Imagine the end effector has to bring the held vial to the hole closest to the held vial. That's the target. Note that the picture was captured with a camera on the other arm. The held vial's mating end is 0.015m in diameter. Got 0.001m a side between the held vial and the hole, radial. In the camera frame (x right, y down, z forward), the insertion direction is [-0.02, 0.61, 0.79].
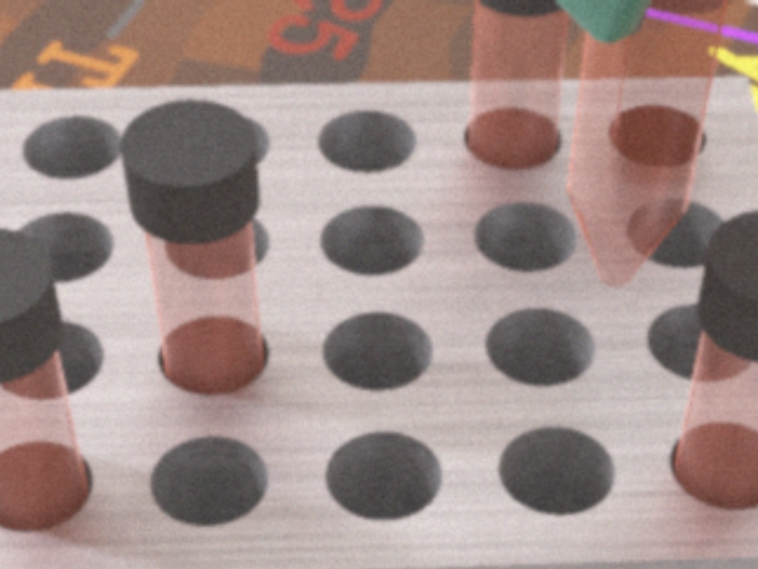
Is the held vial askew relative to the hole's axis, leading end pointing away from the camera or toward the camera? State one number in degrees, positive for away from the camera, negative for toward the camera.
-4

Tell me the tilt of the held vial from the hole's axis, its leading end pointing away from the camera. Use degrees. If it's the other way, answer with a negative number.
-4

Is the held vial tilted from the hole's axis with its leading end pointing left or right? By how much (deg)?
left, 1°

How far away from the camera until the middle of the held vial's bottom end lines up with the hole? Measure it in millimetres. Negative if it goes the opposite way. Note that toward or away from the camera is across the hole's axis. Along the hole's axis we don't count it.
-4

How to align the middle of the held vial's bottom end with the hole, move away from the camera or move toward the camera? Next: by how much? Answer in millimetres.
toward, 4 mm

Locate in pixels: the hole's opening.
x=556, y=470

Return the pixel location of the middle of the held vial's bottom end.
x=614, y=278

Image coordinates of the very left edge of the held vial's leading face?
x=599, y=276

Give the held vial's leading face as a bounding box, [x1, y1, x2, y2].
[599, 268, 628, 287]

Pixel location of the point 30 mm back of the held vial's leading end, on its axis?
x=646, y=75

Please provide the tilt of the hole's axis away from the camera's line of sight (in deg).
41°

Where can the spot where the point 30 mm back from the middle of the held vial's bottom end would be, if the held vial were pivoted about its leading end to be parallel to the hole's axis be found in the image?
x=642, y=84

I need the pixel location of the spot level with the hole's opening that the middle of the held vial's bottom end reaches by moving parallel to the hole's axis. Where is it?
x=588, y=453
